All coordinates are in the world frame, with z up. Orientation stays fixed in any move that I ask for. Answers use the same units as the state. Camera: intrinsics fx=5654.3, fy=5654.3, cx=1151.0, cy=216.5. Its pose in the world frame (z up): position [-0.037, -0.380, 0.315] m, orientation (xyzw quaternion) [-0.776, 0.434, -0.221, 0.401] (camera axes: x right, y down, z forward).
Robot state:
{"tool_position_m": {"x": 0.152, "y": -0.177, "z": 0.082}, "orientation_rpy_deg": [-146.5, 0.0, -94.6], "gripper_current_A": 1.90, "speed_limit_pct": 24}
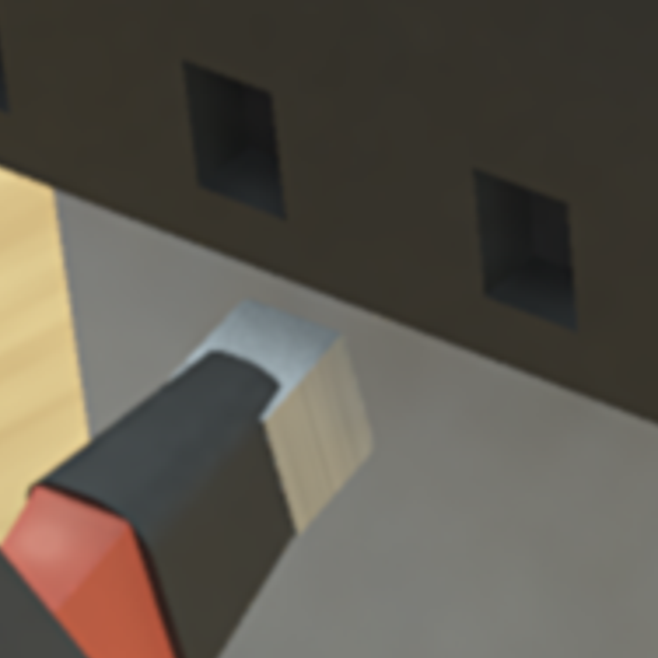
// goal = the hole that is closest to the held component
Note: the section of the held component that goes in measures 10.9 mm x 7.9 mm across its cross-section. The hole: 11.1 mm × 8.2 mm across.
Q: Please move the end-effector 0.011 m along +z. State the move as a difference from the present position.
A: {"x": 0.000, "y": 0.000, "z": 0.011}
